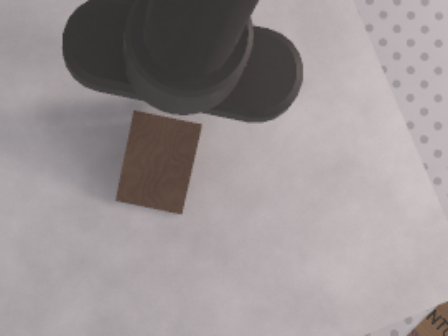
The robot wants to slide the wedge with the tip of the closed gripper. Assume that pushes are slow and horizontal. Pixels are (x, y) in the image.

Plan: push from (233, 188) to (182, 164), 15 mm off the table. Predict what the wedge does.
It slides along with almost no turn.
